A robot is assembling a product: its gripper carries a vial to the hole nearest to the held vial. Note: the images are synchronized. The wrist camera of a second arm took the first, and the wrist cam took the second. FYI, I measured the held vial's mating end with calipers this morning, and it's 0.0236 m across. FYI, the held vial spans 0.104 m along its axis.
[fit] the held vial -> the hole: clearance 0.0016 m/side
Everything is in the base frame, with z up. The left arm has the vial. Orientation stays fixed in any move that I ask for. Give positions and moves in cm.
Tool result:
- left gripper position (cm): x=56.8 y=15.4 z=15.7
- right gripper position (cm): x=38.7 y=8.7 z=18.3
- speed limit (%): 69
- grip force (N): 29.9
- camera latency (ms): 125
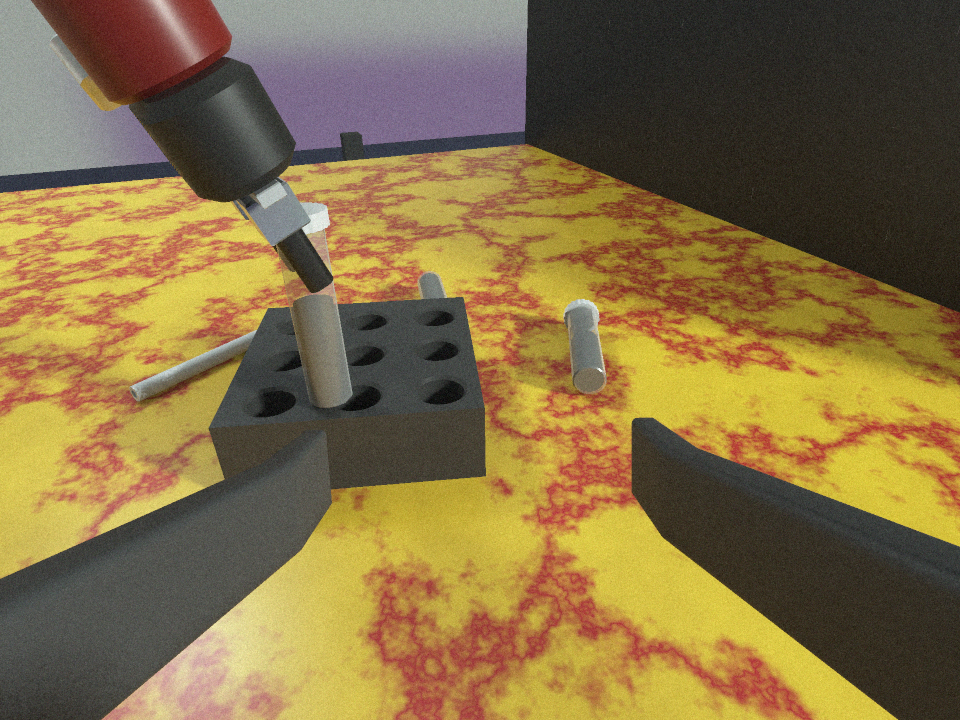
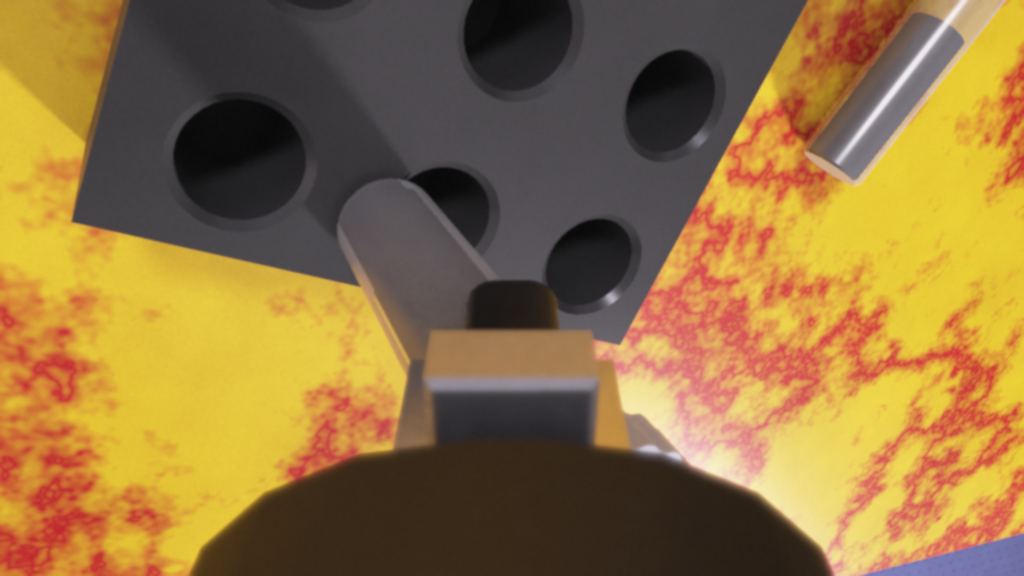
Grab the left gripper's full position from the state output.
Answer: x=56.8 y=15.4 z=15.7
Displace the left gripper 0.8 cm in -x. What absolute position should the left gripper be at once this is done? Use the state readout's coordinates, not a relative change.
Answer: x=56.0 y=15.4 z=15.7
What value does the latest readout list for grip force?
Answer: 29.9 N
